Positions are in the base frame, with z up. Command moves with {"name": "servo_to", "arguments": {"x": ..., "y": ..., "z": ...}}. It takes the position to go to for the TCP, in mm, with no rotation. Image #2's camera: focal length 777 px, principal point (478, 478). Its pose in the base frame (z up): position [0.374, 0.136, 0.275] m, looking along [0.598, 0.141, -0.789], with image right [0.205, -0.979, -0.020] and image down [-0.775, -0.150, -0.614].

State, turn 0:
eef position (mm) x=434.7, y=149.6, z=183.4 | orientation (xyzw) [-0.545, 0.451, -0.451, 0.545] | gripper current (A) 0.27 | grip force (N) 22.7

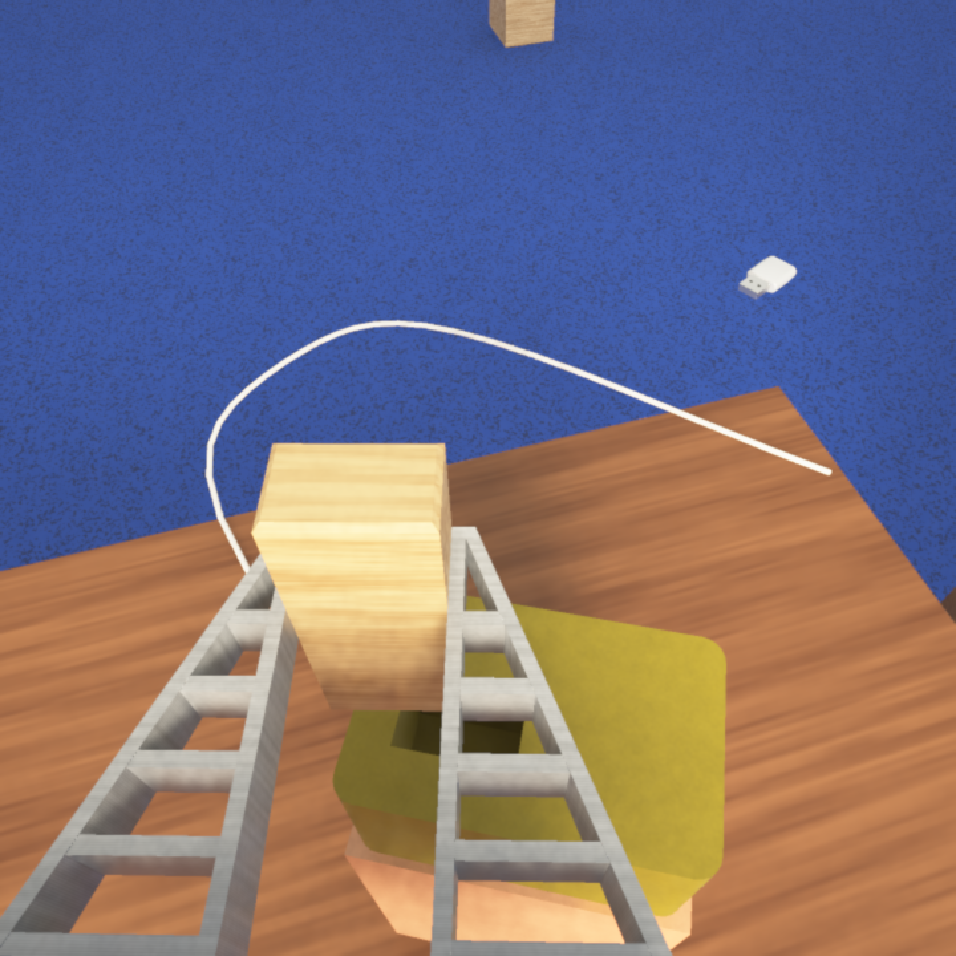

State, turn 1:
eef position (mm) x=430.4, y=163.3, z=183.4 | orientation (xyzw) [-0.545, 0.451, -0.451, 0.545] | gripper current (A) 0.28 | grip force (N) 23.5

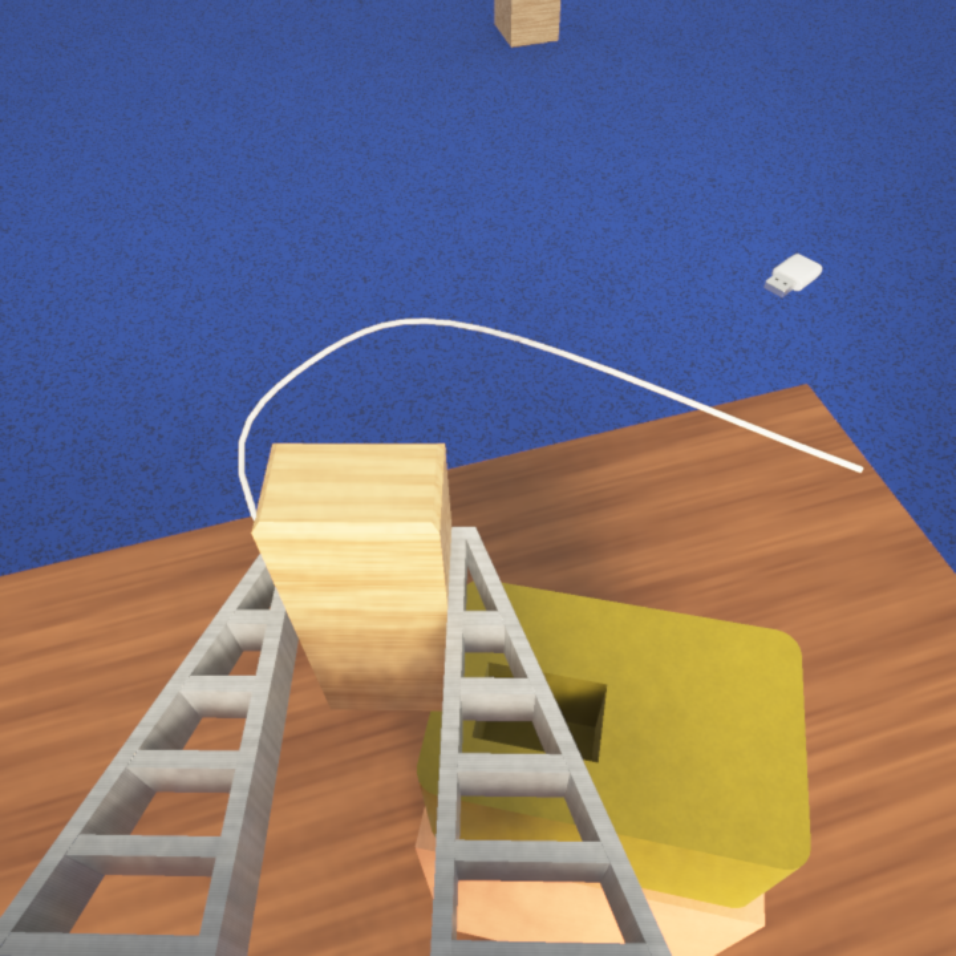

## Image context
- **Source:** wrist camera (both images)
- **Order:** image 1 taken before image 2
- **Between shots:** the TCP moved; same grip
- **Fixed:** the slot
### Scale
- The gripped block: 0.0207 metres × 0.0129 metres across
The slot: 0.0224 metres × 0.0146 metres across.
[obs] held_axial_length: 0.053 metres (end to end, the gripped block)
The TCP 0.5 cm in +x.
{"name": "servo_to", "arguments": {"x": 435.4, "y": 163.3, "z": 183.4}}
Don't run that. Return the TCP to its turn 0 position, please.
{"name": "servo_to", "arguments": {"x": 434.7, "y": 149.6, "z": 183.4}}
